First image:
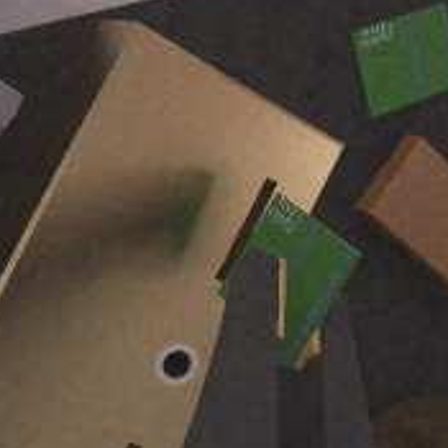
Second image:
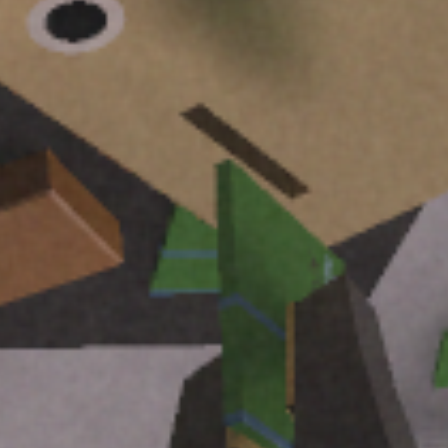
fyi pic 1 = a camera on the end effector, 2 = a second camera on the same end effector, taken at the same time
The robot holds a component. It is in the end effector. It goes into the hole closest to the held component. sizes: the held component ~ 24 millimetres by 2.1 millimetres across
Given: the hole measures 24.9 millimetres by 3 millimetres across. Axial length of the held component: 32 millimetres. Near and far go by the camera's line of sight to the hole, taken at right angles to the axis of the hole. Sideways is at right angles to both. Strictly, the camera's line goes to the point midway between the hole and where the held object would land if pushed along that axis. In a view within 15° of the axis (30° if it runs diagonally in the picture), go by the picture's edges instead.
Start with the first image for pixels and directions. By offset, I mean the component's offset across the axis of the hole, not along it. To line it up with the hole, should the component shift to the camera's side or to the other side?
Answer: the other side
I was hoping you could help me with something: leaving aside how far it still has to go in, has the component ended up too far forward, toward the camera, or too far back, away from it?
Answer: forward
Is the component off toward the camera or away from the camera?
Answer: toward the camera
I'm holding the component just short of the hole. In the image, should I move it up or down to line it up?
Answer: up
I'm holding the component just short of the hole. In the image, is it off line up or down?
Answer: down
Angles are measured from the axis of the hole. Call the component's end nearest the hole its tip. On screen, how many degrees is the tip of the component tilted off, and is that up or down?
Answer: 7°, up
